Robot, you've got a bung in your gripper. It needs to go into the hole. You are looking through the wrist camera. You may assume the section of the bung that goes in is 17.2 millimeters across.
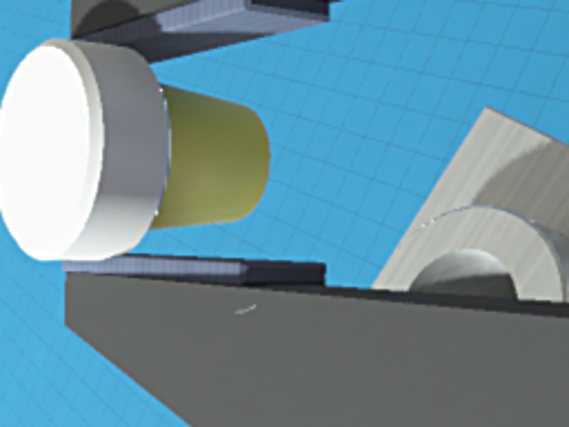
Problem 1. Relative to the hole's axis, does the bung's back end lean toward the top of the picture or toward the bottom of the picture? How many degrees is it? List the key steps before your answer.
Tip at (231, 162)
20 mm back along its center line: (87, 152)
If it were straight, that would be at (94, 104)
The difference has a component of 46.9 px toward the bottom of the picture
At about 8.99 px/mm, that's 46.9 / 8.99 = 5.2 mm
Its back end leans asin(5.2 / 20) = 15° that way, so its tip points toward the top of the picture
Final answer: Down, 15°
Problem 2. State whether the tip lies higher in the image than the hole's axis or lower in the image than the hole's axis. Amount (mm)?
Higher, 7.1 mm
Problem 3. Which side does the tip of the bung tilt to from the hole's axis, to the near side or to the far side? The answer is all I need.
Far side
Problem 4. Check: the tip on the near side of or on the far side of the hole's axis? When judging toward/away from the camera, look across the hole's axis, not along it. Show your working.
Tip at (231, 162), hole at (454, 317)
Gap along the axis ≈ 32.0 mm
Pushed straight in, it lands at (415, 241)
Its miss has a component of 66.3 px to the far side
Scale that way ≈ 6.08 px/mm
Offset = 66.3 / 6.08 = 10.9 mm
Final answer: Far side
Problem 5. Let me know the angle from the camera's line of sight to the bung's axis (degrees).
52°
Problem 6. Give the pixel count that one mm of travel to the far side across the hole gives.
6.5
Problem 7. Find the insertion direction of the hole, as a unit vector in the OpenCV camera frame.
[0.86, 0.31, 0.42]
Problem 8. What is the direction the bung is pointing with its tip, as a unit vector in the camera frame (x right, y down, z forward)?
[0.90, 0.04, 0.44]
